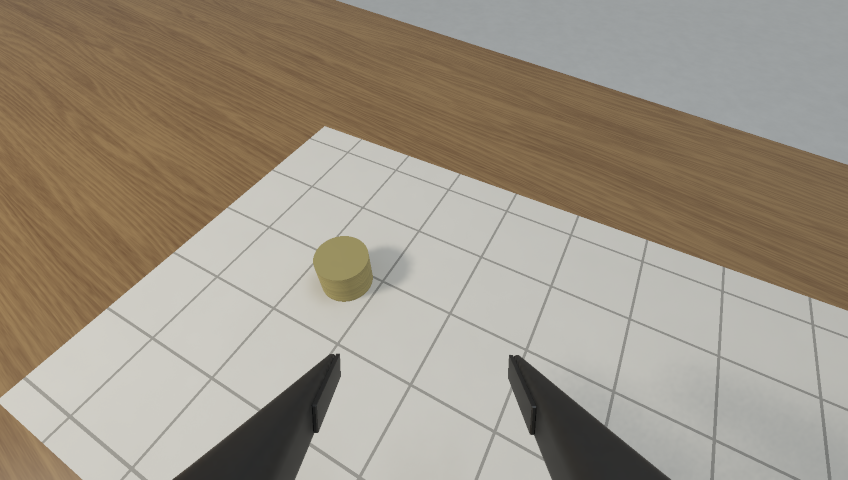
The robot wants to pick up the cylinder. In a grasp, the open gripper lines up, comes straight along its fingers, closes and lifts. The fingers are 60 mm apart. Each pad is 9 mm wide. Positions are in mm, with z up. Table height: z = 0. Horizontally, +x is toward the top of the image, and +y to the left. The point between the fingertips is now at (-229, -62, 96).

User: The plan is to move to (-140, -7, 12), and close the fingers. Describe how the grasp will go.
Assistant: It's held firmly, and lifts cleanly.

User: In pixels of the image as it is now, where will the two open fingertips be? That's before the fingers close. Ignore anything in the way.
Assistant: (298, 280) and (386, 281)

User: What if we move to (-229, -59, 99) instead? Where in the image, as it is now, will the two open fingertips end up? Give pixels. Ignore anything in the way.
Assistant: (331, 361) and (501, 362)

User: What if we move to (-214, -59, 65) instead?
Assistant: (350, 357) and (485, 358)

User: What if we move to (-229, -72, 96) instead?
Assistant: (367, 364) and (535, 365)

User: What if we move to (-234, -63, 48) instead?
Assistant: (358, 414) and (492, 414)

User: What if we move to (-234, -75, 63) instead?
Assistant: (382, 405) and (526, 406)

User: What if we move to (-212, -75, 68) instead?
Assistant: (385, 349) and (520, 350)

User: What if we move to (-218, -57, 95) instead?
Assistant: (332, 336) and (490, 337)

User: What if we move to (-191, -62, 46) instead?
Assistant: (366, 328) and (481, 329)
